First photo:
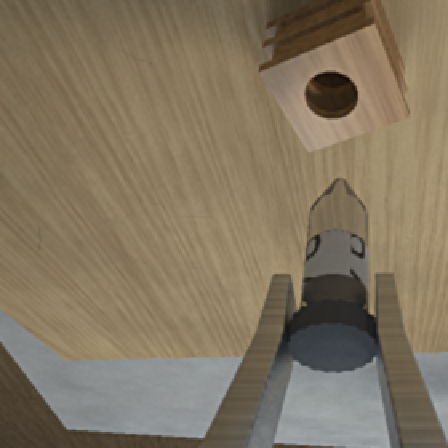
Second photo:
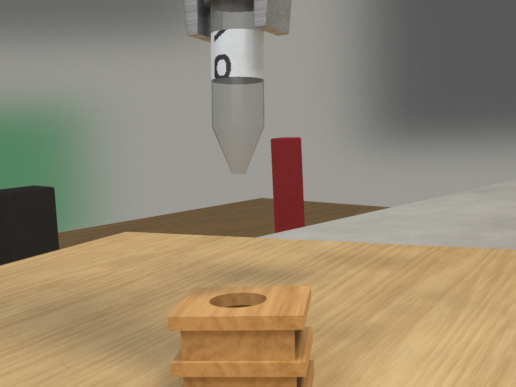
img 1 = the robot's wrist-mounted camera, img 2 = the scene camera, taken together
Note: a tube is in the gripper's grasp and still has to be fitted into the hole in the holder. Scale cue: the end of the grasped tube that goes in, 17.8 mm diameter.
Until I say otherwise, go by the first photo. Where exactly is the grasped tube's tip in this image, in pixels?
(340, 183)
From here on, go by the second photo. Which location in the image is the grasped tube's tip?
(238, 174)
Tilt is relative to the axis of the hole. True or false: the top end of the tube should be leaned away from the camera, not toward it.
False
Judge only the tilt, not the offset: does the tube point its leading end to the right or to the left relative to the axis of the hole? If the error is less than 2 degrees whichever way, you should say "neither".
left
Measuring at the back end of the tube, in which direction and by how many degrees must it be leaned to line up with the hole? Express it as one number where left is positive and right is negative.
+2°
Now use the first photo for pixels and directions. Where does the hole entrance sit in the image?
(331, 96)
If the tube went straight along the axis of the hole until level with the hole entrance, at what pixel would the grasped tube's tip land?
(341, 98)
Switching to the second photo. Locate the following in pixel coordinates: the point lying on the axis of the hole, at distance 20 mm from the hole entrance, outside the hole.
(235, 243)
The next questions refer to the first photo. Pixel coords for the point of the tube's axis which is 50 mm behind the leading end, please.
(334, 304)
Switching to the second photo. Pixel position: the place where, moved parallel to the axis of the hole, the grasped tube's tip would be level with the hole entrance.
(245, 301)
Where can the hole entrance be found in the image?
(238, 299)
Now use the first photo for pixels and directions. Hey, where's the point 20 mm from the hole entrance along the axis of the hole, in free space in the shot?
(330, 131)
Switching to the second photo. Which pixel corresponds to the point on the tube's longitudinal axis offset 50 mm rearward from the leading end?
(237, 25)
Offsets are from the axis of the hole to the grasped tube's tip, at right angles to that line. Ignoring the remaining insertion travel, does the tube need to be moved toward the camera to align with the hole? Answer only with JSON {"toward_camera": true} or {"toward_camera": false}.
{"toward_camera": false}
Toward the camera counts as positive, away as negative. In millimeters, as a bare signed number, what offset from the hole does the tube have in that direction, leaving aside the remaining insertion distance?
3
